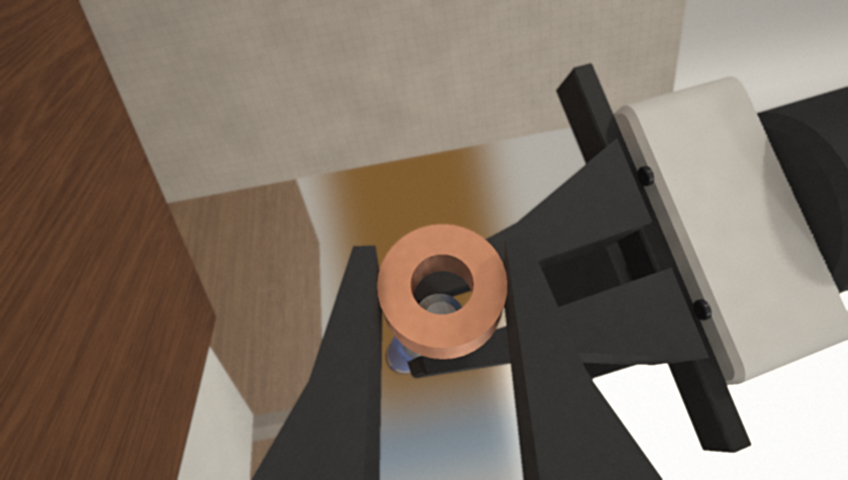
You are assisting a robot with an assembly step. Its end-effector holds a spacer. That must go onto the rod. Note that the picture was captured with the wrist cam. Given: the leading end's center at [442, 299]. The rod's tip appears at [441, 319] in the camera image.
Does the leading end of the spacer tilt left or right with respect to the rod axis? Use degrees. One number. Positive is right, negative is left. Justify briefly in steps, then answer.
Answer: Leading end at [442, 299]
10 mm back along its center line: [442, 284]
If it were straight, that would be at [448, 292]
The difference has a component of 6.1 px left
At about 5.14 px/mm, that's 6.1 / 5.14 = 1.2 mm
Its rear end leans asin(1.2 / 10) = 7° that way, so its leading end points right
=> 7
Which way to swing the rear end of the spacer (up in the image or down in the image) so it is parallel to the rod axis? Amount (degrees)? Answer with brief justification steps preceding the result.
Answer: Leading end at [442, 299]
10 mm back along its center line: [442, 284]
If it were straight, that would be at [448, 292]
The difference has a component of 8.4 px up in the image
At about 5.13 px/mm, that's 8.4 / 5.13 = 1.6 mm
Its rear end leans asin(1.6 / 10) = 9° that way, so its leading end points down in the image
=> 9° down
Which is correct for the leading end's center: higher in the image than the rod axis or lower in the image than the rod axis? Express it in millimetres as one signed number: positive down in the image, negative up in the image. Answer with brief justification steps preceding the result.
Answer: Leading end at [442, 299], rod at [441, 319]
Gap along the axis ≈ 3.3 mm
Pushed straight on, it lands at [441, 301]
Its miss has a component of 18.0 px up in the image
Scale that way ≈ 4.73 px/mm
Offset = 18.0 / 4.73 = 3.8 mm
=> -3.8
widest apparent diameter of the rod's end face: 35 px
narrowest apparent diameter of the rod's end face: 34 px
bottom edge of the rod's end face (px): [441, 336]
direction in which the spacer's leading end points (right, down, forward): [0.04, 0.37, 0.93]
